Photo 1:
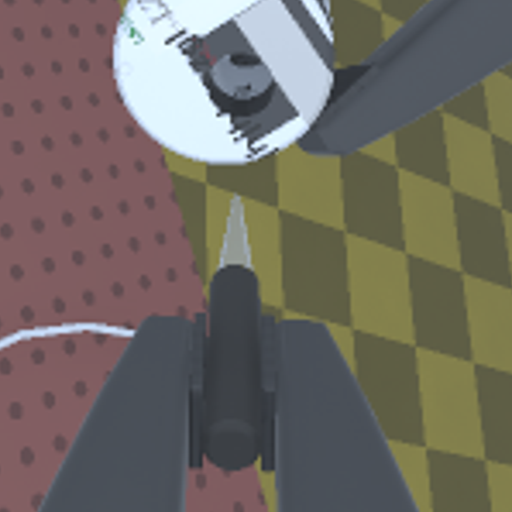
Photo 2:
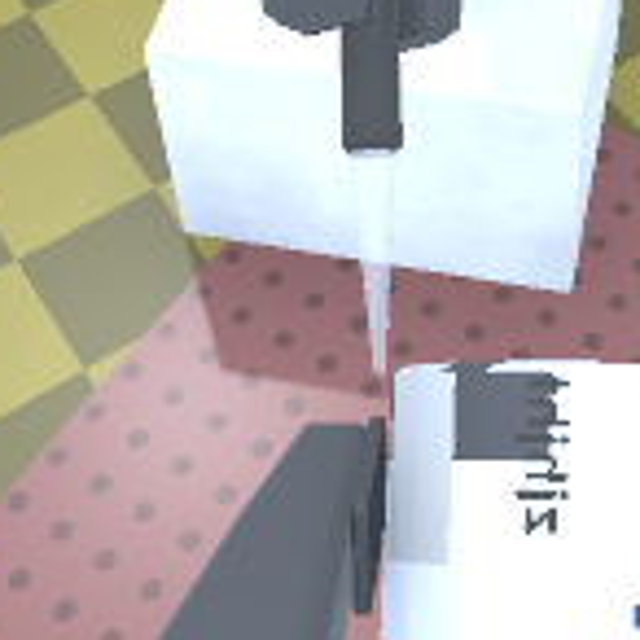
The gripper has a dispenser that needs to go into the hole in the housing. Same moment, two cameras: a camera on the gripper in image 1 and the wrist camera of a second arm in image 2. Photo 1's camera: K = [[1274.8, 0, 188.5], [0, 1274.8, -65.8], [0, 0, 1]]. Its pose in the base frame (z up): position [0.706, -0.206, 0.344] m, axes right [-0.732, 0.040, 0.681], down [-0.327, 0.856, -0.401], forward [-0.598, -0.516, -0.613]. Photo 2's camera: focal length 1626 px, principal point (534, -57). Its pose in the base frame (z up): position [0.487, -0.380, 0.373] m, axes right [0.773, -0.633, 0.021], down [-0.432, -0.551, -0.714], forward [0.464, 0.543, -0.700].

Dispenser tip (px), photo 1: (236, 197)
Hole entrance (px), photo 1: (240, 85)
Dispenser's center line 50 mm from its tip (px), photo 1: (233, 364)
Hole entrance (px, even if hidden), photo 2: (512, 371)
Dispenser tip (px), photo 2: (379, 374)
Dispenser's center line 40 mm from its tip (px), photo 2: (370, 71)
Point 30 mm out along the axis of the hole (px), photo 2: (518, 126)
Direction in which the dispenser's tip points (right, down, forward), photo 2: [0.06, 0.94, -0.33]
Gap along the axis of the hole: 0.2 mm
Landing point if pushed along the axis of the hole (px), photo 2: (379, 376)
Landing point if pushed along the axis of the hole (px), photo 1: (236, 196)
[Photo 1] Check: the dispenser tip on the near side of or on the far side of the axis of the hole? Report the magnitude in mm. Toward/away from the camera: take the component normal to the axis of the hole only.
Far side, 21.4 mm
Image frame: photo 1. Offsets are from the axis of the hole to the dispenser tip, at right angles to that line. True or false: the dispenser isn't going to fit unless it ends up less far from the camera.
True
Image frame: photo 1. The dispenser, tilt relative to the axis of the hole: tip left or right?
Left
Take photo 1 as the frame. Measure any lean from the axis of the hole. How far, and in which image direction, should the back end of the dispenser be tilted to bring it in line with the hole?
2° to the left
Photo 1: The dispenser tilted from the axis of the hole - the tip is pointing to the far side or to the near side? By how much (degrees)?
Near side, 4°
